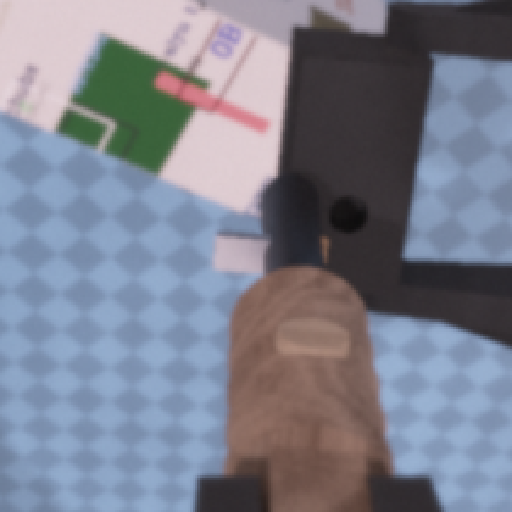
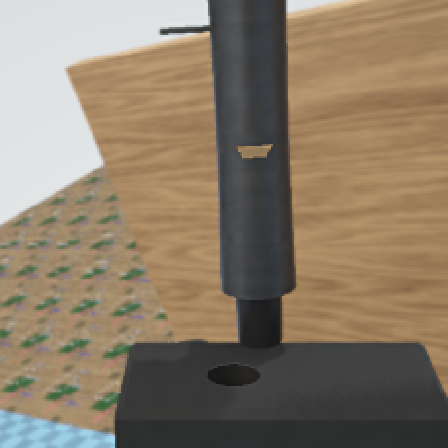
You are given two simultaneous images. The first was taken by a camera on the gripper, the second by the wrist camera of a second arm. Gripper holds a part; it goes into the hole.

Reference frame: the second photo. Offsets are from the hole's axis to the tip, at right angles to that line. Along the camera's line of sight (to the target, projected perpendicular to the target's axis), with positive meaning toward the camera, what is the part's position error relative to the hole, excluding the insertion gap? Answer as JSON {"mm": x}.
{"mm": -7.8}

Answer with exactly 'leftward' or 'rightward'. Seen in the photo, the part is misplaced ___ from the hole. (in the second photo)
rightward

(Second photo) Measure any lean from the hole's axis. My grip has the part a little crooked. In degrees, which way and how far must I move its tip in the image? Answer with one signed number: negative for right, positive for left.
3°

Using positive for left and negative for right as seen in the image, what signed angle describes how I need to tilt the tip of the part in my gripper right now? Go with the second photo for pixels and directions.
3°
